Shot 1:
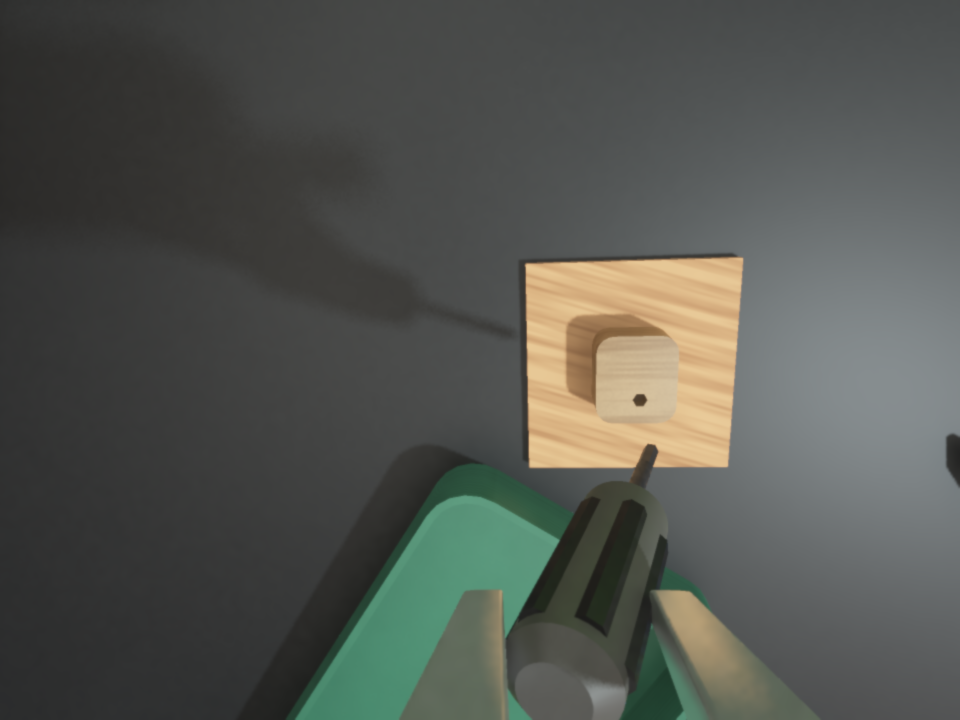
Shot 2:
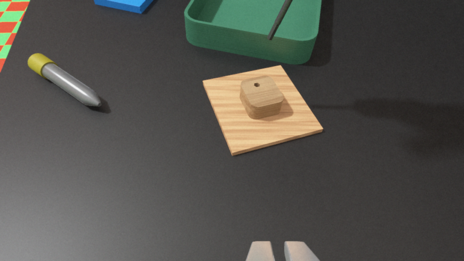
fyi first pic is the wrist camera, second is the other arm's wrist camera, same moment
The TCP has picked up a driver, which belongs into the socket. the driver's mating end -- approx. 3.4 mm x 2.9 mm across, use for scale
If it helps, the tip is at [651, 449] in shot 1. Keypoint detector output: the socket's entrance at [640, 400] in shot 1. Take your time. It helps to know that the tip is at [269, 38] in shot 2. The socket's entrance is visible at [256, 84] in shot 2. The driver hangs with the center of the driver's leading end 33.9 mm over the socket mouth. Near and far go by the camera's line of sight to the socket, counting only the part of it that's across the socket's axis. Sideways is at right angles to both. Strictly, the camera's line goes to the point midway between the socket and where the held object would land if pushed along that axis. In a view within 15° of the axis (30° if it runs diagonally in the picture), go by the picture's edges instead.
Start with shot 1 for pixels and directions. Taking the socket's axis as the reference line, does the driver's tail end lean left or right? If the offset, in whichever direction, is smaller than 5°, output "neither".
Left
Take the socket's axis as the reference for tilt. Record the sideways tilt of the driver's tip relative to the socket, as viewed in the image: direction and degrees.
Right, 17°
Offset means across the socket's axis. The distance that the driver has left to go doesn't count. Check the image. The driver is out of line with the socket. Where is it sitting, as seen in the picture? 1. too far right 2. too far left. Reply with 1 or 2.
2
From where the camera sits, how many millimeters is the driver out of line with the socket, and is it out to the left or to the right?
3.1 mm, to the left
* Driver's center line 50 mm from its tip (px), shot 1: [602, 572]
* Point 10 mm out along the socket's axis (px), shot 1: [646, 412]
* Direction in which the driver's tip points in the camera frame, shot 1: [0.40, -0.25, 0.88]
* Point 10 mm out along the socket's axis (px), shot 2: [258, 73]
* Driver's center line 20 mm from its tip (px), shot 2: [286, 5]
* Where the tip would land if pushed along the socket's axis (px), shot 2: [261, 83]
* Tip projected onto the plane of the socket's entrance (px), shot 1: [627, 400]
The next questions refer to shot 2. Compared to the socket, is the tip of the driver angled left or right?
Left.
